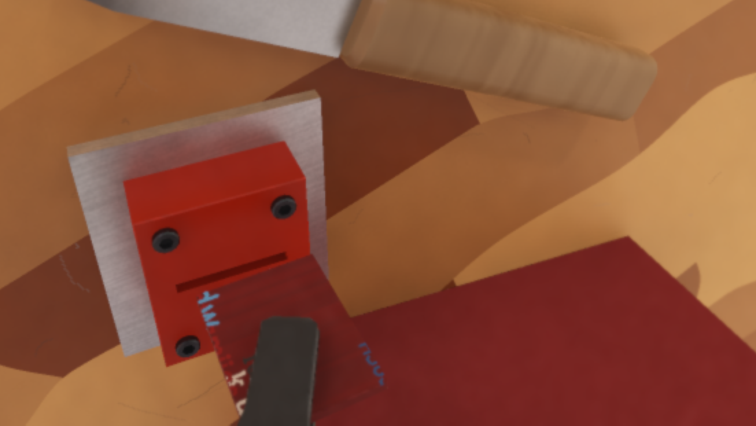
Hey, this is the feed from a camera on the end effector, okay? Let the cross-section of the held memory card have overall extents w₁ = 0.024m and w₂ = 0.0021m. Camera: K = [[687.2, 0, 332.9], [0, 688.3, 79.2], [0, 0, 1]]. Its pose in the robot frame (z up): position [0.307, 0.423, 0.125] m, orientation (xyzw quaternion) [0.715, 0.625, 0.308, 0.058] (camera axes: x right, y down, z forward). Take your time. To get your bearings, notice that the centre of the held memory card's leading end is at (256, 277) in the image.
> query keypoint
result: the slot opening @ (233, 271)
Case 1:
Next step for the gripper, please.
Tilt the held memory card's tail end 3° left, pivoting on its leading end. Shift the held memory card 3.9 mm left and 8.0 mm to the far side. Then slide it straight in.

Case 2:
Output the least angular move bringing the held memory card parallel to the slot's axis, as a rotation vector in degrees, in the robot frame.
[3, -1, 0]

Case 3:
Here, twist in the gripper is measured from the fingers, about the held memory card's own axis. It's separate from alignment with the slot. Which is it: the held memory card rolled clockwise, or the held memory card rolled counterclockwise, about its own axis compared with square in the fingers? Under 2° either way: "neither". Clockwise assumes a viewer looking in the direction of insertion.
neither

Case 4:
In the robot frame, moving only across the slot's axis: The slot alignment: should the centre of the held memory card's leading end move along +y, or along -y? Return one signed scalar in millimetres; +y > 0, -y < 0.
-2.6

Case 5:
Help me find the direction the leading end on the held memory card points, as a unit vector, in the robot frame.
[-0.01, -0.05, -1.00]

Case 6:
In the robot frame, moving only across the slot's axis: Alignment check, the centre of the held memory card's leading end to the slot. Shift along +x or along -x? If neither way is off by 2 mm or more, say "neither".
+x
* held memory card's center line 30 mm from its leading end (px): (317, 404)
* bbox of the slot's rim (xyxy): [175, 251, 287, 293]
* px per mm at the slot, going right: 4.8
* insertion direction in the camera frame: [-0.37, -0.47, 0.80]
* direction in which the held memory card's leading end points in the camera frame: [-0.42, -0.46, 0.78]
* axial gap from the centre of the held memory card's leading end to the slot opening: 11.4 mm
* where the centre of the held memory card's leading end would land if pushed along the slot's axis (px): (241, 238)
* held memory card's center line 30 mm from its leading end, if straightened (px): (307, 407)
